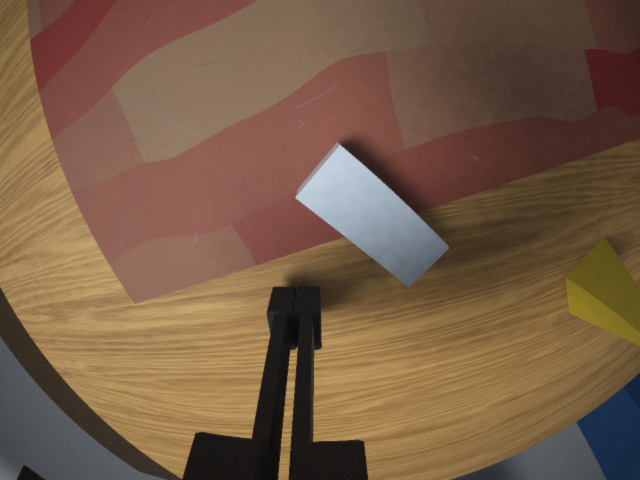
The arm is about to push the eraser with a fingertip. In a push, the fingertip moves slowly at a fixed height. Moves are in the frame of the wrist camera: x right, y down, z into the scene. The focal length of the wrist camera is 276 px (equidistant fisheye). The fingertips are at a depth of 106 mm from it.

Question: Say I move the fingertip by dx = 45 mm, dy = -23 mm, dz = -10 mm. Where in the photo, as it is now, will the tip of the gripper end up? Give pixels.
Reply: (419, 248)

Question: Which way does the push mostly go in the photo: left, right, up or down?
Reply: right

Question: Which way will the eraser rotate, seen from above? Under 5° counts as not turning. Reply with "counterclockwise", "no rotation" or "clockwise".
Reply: counterclockwise
